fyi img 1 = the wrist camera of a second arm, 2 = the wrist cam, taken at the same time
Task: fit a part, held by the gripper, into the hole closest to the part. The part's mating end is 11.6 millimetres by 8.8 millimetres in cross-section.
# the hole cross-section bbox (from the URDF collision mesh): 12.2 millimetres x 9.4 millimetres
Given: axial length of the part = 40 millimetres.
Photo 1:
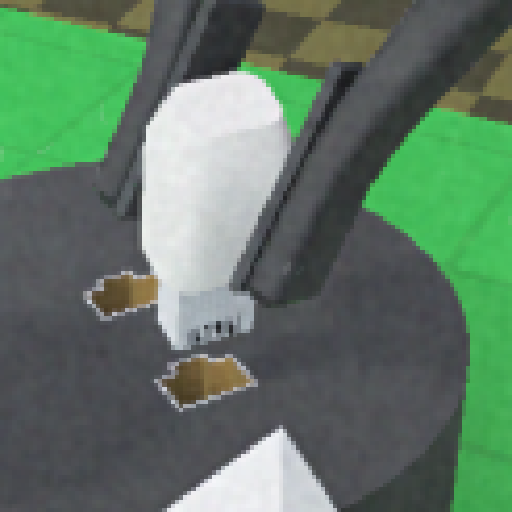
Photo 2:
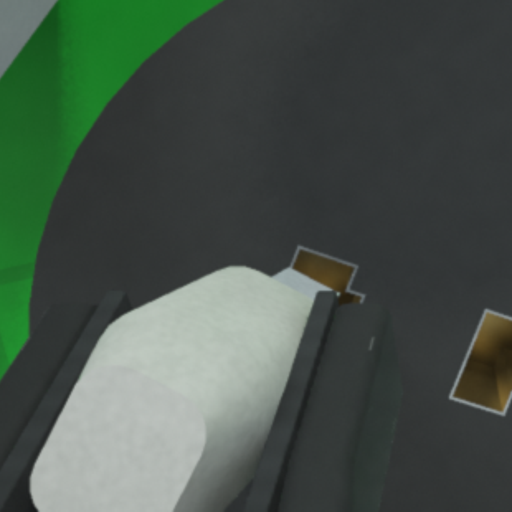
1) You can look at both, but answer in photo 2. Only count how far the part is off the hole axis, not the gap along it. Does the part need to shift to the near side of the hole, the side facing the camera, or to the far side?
far
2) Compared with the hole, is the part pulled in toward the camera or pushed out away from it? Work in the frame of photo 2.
Pulled in
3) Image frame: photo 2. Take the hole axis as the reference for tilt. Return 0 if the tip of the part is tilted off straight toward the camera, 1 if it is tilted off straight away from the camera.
1
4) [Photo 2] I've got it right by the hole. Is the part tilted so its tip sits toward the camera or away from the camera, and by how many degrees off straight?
Tip away from the camera, 3°
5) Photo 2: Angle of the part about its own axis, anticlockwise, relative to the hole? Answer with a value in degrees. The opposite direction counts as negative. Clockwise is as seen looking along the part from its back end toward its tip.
-5
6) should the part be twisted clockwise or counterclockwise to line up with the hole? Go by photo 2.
counterclockwise
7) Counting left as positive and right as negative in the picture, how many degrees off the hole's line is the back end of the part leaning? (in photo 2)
12°
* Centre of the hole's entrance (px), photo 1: (205, 382)
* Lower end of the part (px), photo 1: (204, 324)
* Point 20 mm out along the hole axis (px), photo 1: (205, 268)
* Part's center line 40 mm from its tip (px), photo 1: (224, 105)
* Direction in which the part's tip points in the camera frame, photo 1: [-0.03, 0.68, 0.74]
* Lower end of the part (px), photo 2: (292, 325)
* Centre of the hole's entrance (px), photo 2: (309, 302)
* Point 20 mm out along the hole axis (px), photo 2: (289, 365)
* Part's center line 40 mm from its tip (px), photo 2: (119, 458)
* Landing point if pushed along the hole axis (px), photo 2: (303, 293)
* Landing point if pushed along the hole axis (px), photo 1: (204, 388)
